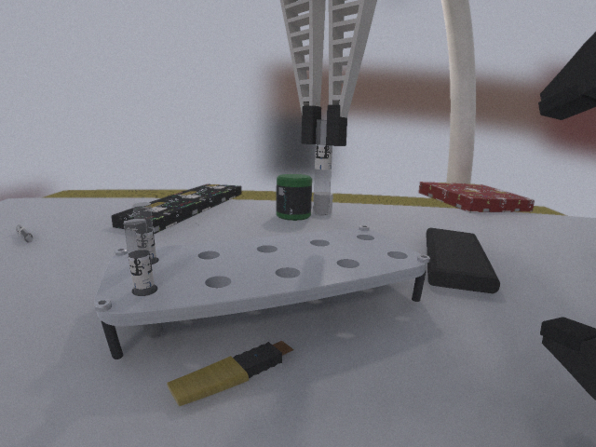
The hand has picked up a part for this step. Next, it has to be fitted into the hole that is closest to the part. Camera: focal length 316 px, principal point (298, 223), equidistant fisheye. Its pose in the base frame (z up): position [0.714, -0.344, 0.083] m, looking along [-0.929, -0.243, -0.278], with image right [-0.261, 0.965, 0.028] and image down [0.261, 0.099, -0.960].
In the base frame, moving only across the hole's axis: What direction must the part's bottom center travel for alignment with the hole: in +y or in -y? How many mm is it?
0 mm
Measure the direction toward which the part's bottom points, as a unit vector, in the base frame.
[0.00, -0.01, -1.00]
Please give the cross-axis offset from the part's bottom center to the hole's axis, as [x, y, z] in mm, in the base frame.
[0.0, 0.4, 0.0]
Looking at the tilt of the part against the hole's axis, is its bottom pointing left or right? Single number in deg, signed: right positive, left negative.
0
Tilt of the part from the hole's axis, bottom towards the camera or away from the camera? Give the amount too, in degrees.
0°
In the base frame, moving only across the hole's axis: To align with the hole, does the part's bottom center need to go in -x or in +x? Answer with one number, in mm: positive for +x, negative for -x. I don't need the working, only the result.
0
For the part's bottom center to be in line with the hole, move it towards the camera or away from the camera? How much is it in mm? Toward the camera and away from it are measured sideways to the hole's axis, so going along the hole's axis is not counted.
0 mm
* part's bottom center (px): (320, 215)
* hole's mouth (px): (320, 242)
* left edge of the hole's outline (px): (310, 242)
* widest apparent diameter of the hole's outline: 20 px
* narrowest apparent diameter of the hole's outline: 7 px
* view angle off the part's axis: 75°
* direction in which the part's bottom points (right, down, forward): [-0.03, 0.96, 0.28]
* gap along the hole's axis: 16 mm
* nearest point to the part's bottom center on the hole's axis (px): (321, 215)
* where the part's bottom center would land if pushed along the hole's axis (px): (319, 242)
